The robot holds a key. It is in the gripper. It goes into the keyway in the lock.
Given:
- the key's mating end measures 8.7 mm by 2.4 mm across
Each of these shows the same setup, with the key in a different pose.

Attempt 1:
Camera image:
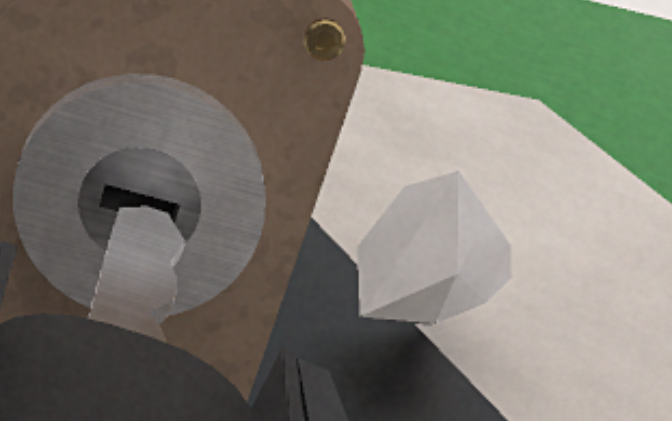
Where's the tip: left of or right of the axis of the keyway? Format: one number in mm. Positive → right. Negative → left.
+1.9

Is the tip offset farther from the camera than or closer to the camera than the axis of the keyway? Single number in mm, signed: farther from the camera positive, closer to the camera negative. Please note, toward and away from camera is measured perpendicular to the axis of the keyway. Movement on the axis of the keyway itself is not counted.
+0.3

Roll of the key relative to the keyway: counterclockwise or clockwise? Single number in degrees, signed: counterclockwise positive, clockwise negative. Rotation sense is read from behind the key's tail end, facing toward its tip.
-2
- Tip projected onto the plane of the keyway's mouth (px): [155, 209]
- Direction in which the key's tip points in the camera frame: [0.02, -0.46, 0.89]

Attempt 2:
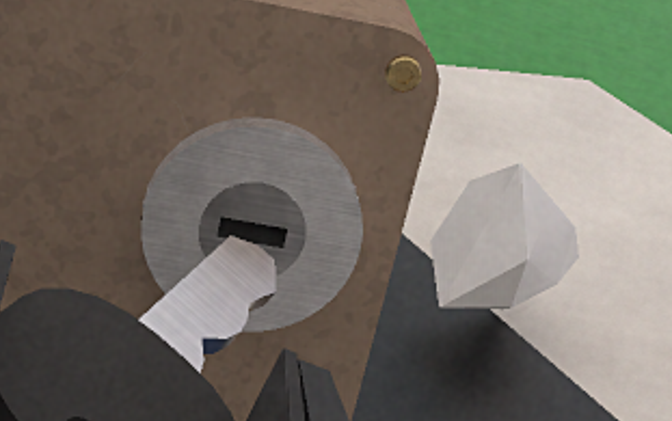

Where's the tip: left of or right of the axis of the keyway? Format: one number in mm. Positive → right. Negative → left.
+0.7

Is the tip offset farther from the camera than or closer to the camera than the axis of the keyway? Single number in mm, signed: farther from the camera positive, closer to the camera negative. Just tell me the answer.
-7.4

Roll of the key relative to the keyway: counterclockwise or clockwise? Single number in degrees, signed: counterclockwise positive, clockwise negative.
-25
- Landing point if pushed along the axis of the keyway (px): [253, 181]
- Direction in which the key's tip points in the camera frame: [0.30, -0.36, 0.89]

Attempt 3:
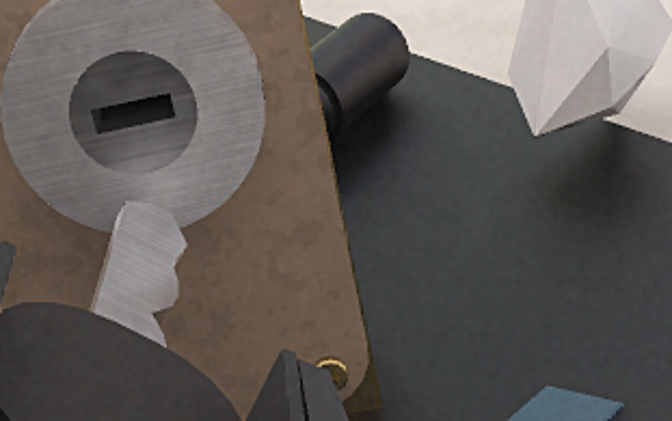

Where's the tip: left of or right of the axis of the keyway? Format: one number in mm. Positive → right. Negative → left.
+3.8

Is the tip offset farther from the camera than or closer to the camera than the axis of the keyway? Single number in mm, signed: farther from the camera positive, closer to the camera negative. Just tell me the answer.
+12.2

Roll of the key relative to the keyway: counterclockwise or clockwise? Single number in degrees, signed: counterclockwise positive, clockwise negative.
-41
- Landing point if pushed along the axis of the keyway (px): [157, 215]
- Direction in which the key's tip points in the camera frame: [0.03, -0.47, 0.88]

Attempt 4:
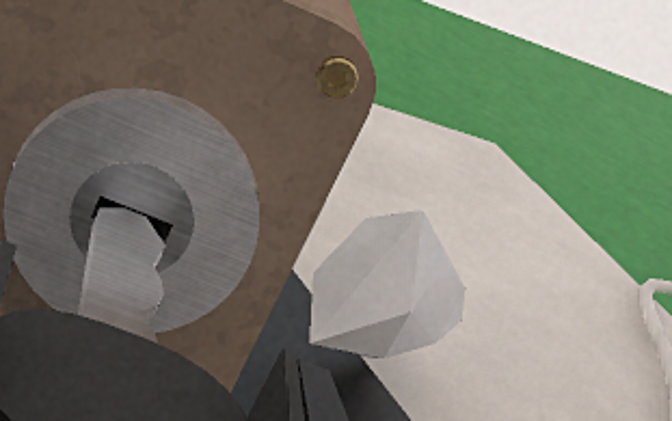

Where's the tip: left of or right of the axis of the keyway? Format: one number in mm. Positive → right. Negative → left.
0.0

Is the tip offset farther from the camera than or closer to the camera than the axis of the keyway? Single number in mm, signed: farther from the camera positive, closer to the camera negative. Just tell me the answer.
0.0

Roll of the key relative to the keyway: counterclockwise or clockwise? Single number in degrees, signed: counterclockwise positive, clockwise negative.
0
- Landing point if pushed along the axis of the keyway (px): [132, 220]
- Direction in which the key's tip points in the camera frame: [-0.04, -0.45, 0.89]

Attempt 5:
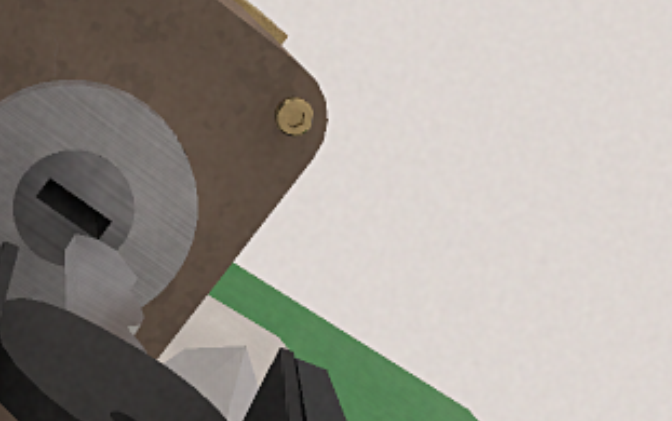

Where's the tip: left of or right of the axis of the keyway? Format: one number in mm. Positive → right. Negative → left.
+2.9

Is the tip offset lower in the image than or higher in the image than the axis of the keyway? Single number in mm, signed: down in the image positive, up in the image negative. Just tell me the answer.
+3.9

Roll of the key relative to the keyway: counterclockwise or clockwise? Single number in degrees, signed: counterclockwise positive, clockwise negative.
+4
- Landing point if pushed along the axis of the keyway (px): [99, 239]
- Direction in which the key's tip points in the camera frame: [-0.13, -0.36, 0.92]

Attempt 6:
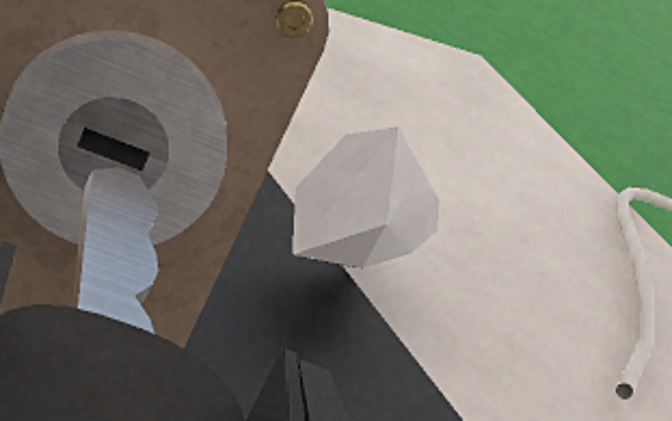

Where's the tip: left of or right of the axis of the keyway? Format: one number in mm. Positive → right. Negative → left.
+1.8

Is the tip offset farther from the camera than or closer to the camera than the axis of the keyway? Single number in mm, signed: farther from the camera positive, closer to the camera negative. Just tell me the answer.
-6.9

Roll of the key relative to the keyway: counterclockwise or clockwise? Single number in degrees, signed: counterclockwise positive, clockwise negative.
-1
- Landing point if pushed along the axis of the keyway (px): [132, 102]
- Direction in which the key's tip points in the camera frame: [-0.05, -0.57, 0.82]

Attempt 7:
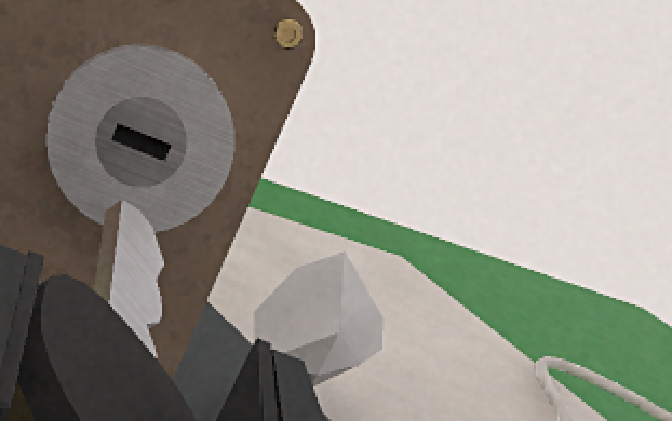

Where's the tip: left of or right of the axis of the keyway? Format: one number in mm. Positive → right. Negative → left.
-2.3

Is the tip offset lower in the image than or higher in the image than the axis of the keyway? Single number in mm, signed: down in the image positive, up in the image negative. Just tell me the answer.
-3.6

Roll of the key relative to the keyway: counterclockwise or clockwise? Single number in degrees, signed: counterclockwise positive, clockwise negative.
-31
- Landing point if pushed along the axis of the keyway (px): [126, 120]
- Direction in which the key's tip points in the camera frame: [-0.04, -0.45, 0.89]

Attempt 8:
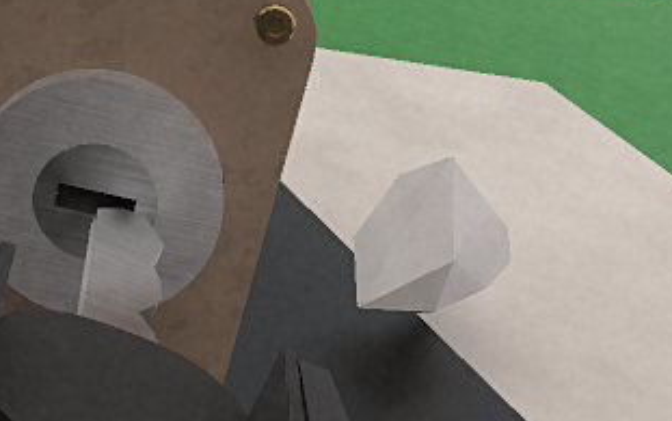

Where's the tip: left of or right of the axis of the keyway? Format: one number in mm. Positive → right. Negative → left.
+4.4

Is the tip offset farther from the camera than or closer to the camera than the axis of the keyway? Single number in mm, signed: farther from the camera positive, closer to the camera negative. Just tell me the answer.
+1.6

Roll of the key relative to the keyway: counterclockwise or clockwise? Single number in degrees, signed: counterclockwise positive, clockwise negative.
-10
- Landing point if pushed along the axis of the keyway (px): [130, 220]
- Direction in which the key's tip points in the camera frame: [-0.05, -0.45, 0.89]
